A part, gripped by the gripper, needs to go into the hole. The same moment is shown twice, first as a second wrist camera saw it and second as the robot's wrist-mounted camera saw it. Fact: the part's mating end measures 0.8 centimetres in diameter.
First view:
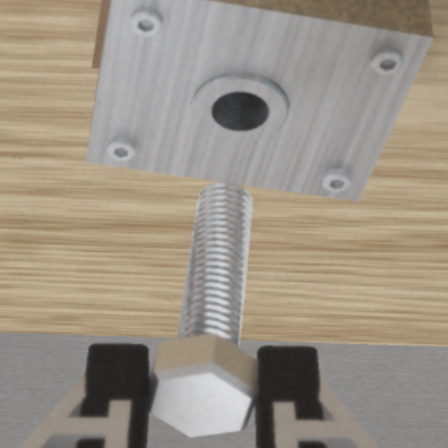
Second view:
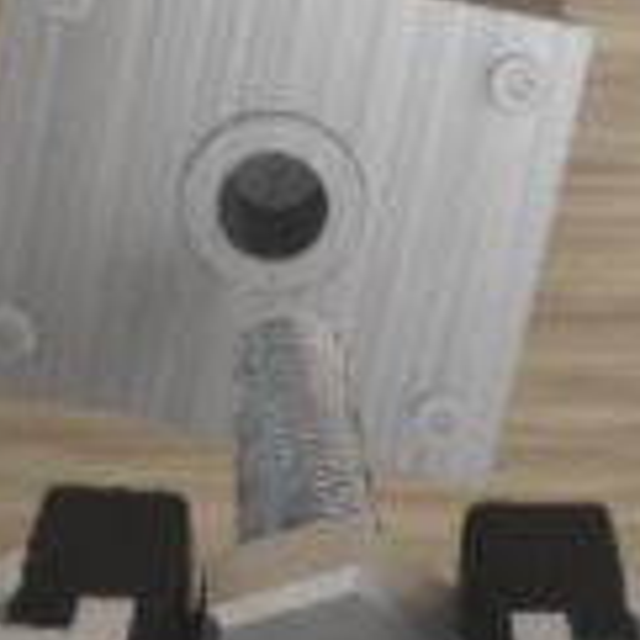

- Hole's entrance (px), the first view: (240, 111)
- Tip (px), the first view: (225, 201)
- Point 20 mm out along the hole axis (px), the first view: (238, 210)
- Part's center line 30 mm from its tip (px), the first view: (205, 366)
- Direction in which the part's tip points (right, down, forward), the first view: [0.08, -0.63, 0.77]
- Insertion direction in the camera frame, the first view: [0.03, -0.75, 0.66]
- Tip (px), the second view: (290, 358)
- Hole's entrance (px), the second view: (272, 207)
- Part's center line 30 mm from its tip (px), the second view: (317, 621)
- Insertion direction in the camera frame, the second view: [0.00, -0.07, 1.00]
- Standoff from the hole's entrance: 22.8 mm
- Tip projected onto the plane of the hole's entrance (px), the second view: (293, 275)
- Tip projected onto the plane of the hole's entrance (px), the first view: (229, 86)
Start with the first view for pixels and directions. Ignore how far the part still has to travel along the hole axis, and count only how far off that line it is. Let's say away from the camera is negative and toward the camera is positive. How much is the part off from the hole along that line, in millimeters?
+5.7 mm
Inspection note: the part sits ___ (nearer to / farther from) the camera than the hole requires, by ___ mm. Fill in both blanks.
Nearer to, 5.7 mm
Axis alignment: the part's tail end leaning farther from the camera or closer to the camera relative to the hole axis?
Closer
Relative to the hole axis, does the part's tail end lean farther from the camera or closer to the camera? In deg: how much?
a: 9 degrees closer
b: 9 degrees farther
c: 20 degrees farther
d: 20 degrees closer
a
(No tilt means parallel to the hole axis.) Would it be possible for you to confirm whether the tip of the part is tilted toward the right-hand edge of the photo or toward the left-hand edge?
It is tilted toward the right-hand edge.
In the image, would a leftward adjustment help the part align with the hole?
No
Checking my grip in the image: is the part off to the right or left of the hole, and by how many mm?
Left, 1.9 mm
